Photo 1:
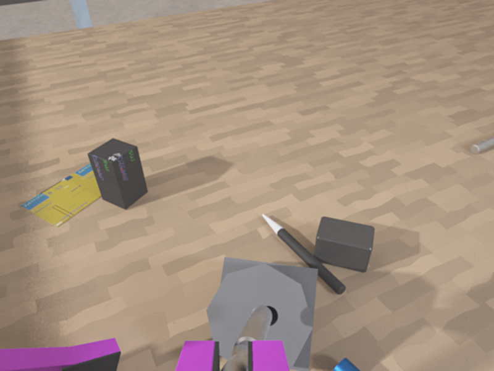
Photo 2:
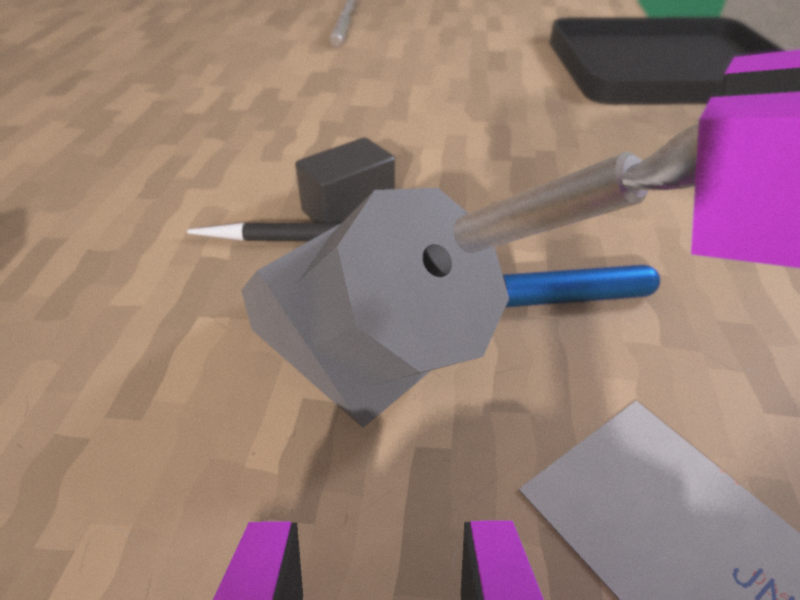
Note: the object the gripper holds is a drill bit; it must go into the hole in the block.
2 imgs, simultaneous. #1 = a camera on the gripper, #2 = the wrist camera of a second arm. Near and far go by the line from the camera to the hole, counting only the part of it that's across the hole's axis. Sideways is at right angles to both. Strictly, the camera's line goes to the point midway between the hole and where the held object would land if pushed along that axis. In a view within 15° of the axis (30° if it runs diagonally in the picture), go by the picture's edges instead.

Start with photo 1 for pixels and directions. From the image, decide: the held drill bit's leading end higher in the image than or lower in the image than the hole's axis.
higher
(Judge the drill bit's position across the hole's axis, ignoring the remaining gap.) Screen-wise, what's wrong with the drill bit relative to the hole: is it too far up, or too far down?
It's too far up on the screen.
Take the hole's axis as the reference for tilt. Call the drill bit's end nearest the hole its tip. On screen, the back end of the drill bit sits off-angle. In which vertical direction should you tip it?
Up
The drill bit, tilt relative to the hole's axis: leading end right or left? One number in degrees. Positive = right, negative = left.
+1
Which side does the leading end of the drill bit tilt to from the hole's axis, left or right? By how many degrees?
right, 1°
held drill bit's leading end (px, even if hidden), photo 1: [261, 315]
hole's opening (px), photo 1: [268, 315]
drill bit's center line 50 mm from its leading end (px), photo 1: [246, 352]
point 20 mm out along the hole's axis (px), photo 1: [265, 320]
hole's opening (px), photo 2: [437, 260]
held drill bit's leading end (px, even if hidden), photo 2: [466, 235]
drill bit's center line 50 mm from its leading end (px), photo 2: [638, 175]
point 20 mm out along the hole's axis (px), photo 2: [476, 237]
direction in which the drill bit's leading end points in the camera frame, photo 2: [-0.54, 0.12, 0.83]
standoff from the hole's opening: 19.1 mm
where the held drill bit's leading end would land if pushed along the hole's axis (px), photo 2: [429, 257]
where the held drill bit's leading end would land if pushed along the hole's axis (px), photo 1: [265, 311]
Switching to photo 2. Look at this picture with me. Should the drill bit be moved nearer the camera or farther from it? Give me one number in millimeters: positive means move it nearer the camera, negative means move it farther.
-1.9 mm
